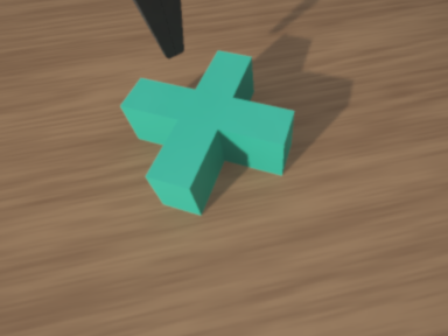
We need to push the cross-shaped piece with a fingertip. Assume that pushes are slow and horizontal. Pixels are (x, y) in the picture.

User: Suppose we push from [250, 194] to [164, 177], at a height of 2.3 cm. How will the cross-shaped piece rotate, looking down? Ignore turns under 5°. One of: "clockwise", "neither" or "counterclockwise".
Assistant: clockwise
